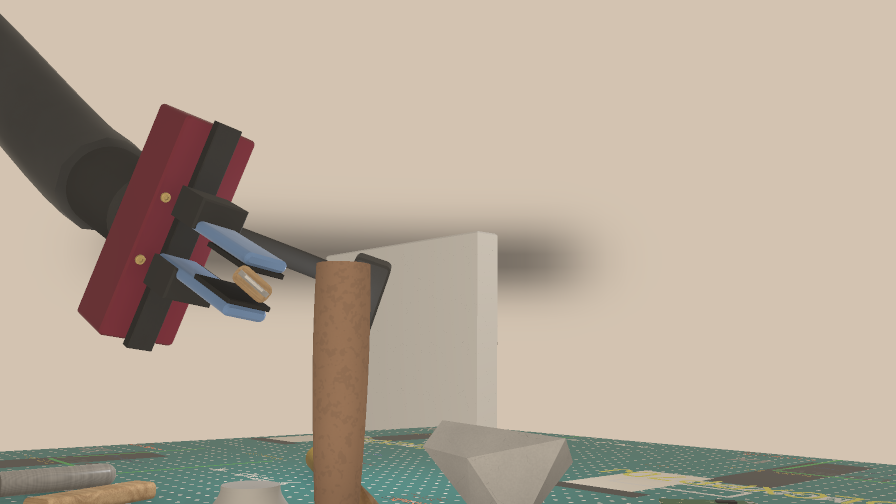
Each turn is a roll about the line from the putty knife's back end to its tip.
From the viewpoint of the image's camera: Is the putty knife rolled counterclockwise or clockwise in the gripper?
clockwise
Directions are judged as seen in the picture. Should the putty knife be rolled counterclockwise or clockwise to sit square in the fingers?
counterclockwise
